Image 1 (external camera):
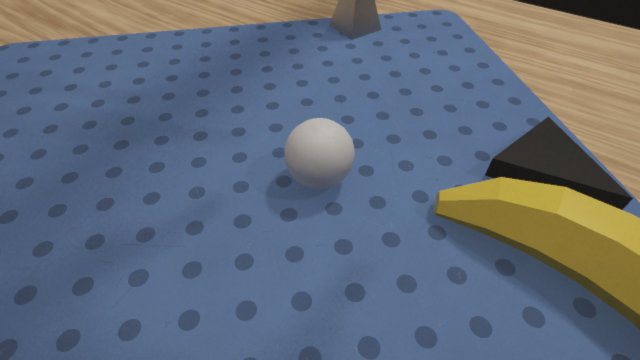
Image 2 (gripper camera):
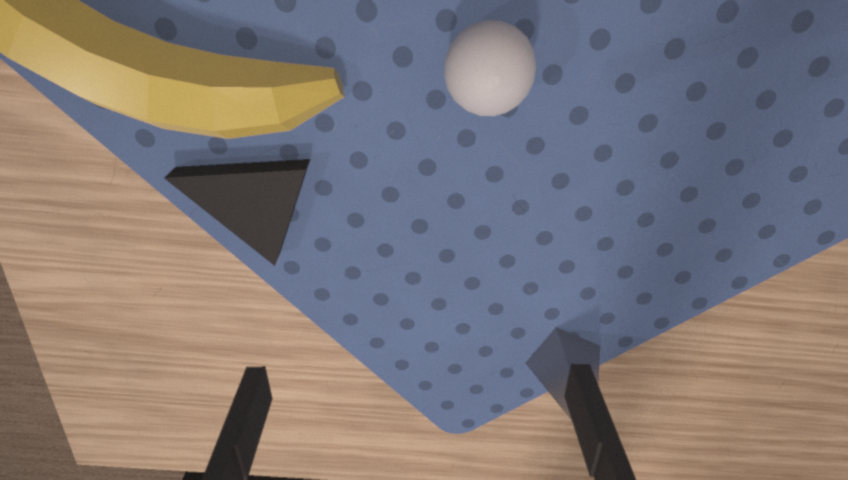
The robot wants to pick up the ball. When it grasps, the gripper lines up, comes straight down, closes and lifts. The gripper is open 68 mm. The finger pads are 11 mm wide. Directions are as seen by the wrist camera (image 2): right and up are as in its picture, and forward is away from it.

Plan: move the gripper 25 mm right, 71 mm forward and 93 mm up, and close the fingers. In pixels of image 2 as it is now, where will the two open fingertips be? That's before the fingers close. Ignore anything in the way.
(395, 74) and (579, 74)

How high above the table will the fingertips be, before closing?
20 mm

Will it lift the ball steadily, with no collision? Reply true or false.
true

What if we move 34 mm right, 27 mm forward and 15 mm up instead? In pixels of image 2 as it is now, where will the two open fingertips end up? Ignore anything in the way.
(420, 302) and (660, 300)

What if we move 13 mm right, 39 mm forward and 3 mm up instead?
(351, 336) and (573, 335)

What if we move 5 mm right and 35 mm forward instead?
(322, 350) and (550, 348)

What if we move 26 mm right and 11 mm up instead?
(385, 335) and (682, 332)

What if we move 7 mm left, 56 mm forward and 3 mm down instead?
(299, 344) and (500, 342)

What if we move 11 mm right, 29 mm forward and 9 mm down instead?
(339, 384) and (576, 382)

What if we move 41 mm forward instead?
(311, 344) and (530, 343)

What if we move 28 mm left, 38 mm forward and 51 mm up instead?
(213, 177) and (438, 176)
